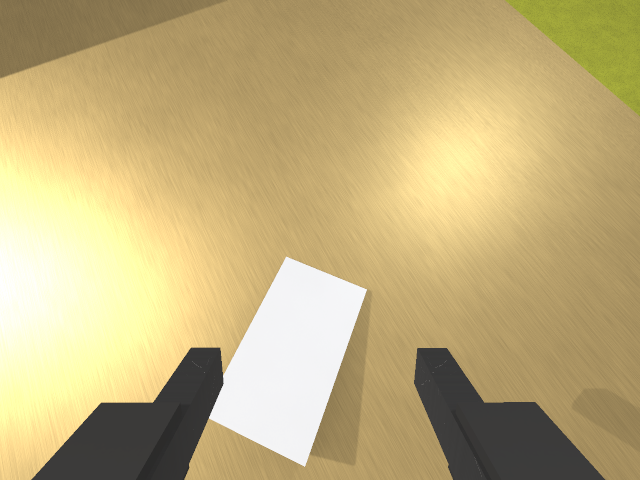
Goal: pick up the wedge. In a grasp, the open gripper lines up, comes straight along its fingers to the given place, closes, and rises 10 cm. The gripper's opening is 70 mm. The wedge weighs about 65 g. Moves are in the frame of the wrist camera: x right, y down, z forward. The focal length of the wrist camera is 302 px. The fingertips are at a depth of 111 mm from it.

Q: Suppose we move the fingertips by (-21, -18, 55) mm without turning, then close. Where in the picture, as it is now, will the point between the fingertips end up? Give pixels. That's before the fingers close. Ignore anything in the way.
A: (280, 289)

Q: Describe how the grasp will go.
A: The fingers miss it, and close on air.
